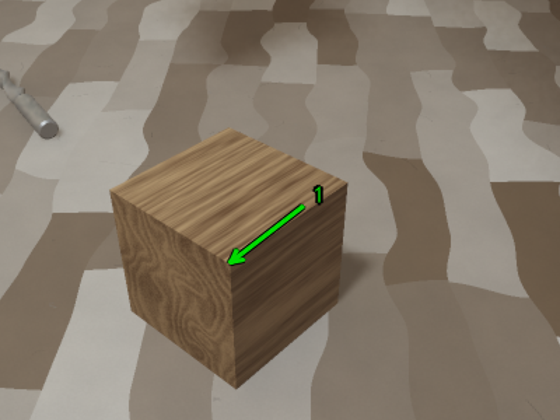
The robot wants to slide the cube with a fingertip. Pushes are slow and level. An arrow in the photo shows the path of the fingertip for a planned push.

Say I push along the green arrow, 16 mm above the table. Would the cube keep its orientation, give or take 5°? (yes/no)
no
